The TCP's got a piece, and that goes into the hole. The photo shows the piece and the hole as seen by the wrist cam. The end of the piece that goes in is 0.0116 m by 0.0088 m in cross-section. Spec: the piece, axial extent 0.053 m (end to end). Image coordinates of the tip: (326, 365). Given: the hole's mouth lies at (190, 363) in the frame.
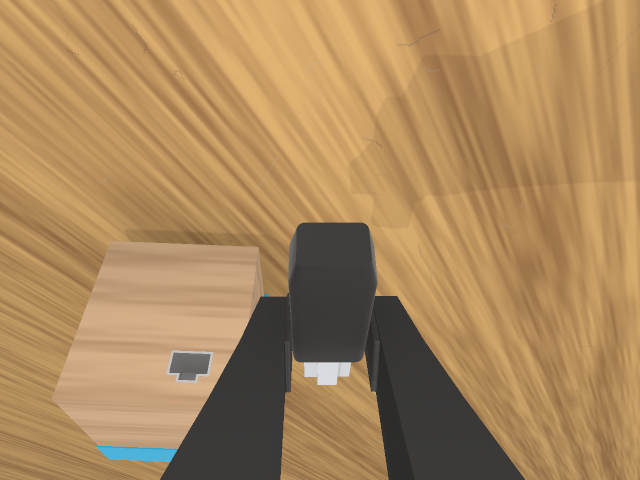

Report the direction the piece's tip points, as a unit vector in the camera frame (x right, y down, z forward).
[-0.01, 0.61, 0.79]
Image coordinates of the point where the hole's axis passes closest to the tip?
(175, 325)
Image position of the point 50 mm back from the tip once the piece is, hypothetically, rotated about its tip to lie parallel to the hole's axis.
(336, 248)
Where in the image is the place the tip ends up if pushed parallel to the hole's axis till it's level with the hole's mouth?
(323, 399)
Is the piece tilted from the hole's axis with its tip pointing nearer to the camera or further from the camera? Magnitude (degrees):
further, 1°
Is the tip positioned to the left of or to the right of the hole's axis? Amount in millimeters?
right, 37.9 mm
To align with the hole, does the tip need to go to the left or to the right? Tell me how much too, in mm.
left, 37.9 mm
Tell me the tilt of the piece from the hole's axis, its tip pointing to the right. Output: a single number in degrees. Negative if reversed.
1
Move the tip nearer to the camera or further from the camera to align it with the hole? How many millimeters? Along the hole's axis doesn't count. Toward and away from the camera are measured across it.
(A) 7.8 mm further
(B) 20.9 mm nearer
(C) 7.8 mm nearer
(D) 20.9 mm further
D
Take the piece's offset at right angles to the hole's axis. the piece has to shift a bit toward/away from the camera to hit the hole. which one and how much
away, 20.9 mm
